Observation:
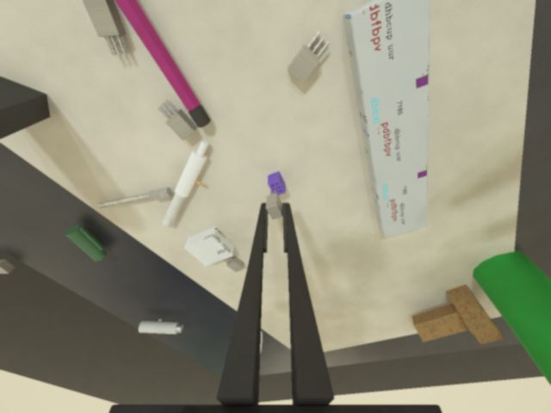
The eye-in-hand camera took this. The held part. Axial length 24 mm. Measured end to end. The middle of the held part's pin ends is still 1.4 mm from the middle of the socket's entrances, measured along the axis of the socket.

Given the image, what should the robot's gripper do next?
Swing the held part's tail end 3° to the far side, pivoting on its leading end. Shift the held part 1.4 mm right and 4.0 mm to the near side. Then push it straight in.
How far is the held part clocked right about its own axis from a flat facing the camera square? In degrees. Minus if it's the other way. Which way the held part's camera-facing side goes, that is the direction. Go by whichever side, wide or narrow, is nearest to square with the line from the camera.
-25
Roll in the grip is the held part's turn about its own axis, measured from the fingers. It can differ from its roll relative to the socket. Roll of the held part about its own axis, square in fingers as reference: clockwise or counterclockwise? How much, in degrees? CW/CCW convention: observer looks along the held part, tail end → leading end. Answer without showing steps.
counterclockwise, 23°
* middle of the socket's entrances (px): (276, 188)
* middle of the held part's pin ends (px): (274, 193)
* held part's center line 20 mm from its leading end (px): (274, 209)
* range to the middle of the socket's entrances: 18.0 cm
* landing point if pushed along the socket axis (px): (275, 192)
